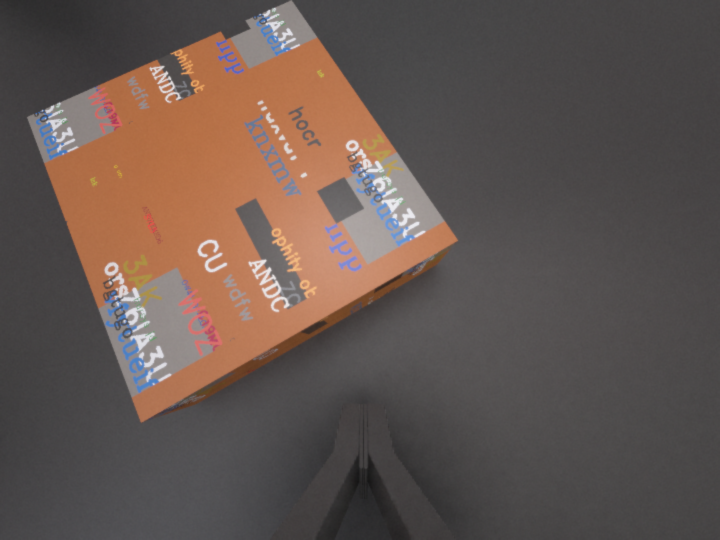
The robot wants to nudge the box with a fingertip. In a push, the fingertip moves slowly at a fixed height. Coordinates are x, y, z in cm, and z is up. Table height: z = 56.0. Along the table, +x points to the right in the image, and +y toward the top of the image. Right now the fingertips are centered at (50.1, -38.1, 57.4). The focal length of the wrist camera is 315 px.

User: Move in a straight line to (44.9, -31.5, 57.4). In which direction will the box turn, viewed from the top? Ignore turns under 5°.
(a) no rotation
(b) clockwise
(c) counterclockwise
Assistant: b

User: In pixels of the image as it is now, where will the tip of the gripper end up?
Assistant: (240, 250)

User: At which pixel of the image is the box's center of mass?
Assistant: (245, 195)

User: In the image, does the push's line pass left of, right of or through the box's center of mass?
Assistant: Left of it

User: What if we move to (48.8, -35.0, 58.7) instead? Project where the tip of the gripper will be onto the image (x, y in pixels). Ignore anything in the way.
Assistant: (324, 333)

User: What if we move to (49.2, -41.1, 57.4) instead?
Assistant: (338, 511)

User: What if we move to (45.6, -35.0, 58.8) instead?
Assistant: (235, 332)
